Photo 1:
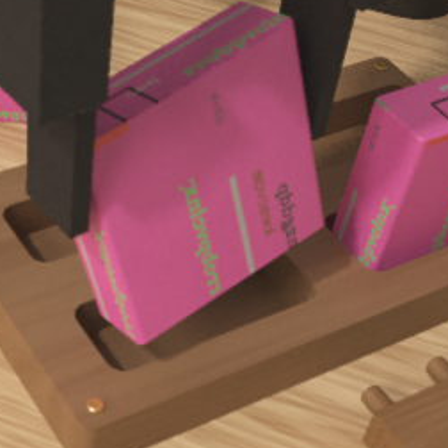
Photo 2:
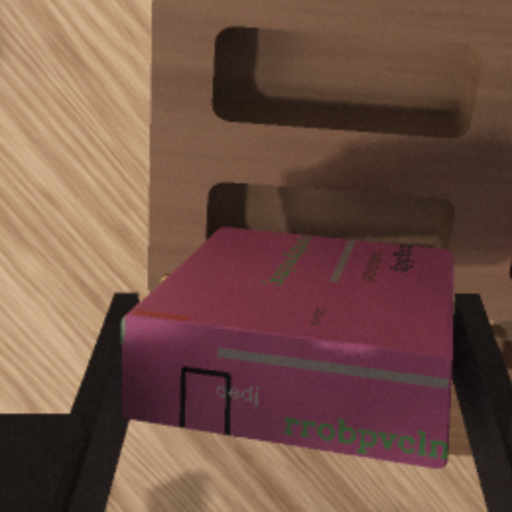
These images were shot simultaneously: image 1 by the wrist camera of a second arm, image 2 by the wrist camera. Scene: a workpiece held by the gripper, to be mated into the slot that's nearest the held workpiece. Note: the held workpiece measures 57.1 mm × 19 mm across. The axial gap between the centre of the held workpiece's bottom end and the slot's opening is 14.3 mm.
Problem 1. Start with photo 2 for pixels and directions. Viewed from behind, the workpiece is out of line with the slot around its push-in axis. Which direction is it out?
Counterclockwise

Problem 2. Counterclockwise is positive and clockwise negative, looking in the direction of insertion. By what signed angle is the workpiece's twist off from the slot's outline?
+4.5°

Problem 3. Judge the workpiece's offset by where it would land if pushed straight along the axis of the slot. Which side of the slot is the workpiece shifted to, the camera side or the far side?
The far side, 3 mm.

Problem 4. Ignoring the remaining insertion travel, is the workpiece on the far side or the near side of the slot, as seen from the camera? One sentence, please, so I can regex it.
It is on the far side.

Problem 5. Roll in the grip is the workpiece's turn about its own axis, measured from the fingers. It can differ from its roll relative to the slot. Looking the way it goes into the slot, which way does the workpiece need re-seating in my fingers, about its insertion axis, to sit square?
Counterclockwise

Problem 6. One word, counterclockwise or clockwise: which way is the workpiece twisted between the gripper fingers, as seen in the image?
clockwise

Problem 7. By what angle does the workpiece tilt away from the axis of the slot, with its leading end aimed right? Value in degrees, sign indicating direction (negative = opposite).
10.7

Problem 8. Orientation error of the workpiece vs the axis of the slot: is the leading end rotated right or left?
Right

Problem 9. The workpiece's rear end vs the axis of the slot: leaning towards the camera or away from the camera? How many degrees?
Towards, 18.1 degrees

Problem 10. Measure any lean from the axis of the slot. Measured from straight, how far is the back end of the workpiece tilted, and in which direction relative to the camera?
18.1°, toward the camera
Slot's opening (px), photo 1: (197, 301)
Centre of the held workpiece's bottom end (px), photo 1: (212, 269)
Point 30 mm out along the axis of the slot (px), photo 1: (216, 213)
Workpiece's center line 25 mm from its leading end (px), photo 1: (191, 184)
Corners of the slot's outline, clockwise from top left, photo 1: (67, 308), (269, 236), (323, 295), (115, 376)
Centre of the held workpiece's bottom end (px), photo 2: (330, 276)
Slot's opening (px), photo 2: (328, 231)
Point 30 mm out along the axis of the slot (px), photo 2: (333, 311)
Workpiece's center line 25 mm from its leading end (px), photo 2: (310, 318)
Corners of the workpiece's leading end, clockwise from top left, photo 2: (217, 225), (454, 249), (450, 330), (215, 301)
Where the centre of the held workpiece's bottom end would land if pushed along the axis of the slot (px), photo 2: (328, 241)
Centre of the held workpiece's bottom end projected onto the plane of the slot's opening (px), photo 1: (203, 309)

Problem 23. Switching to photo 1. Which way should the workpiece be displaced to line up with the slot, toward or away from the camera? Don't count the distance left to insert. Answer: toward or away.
away

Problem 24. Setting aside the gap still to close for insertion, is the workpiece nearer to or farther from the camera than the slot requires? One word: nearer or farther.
nearer
